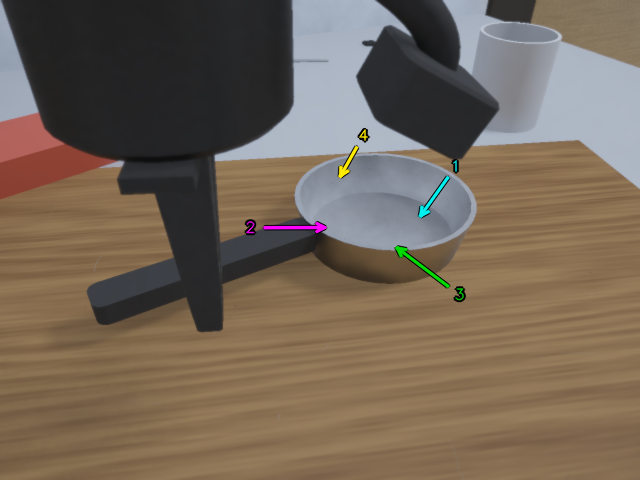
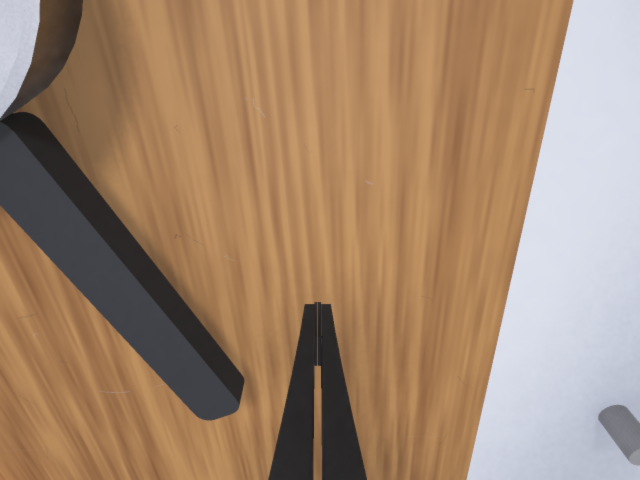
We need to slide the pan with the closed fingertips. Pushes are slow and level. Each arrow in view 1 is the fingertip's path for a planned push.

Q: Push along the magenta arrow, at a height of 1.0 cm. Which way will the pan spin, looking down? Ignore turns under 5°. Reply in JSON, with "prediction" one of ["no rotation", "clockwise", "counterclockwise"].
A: {"prediction": "no rotation"}
